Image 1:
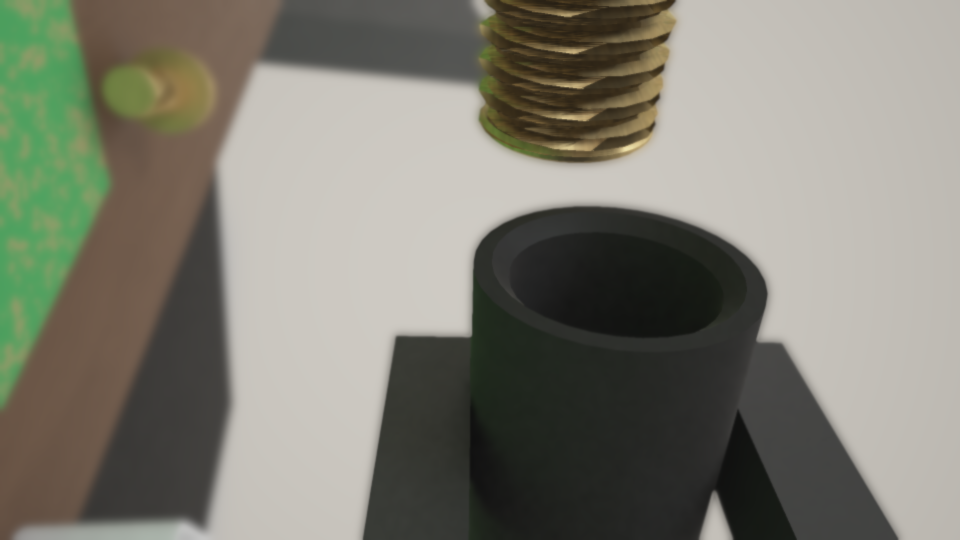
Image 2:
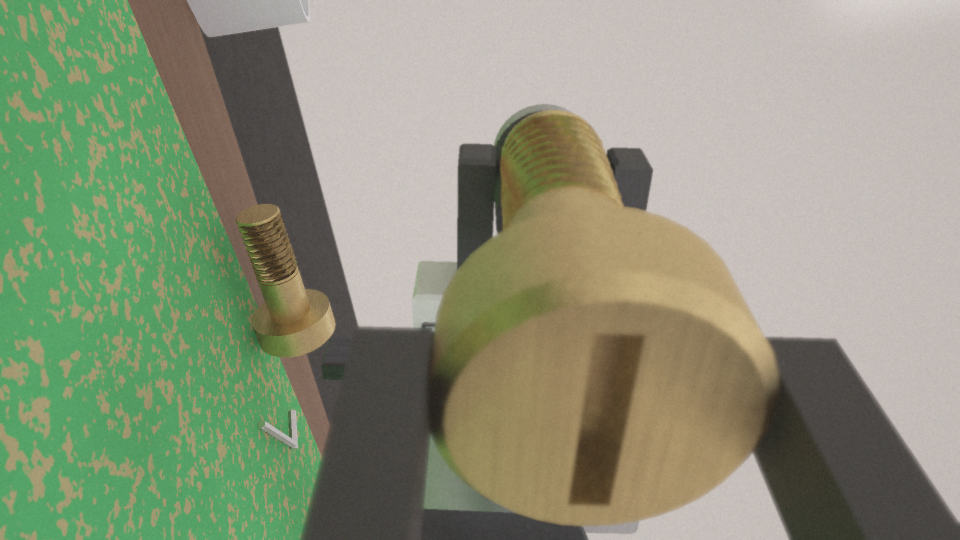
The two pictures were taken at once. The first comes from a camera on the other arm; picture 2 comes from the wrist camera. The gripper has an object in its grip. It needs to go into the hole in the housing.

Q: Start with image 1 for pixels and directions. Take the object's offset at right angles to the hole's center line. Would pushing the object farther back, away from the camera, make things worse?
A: Yes

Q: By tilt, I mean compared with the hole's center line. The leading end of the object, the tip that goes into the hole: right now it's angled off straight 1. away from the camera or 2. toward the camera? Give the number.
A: 1

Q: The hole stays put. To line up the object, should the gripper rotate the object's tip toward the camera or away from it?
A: Rotate the tip 6° toward the camera.

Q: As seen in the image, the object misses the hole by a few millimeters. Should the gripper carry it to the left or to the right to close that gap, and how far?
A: To the right, 6.7 mm

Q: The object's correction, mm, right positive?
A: 6.7 mm
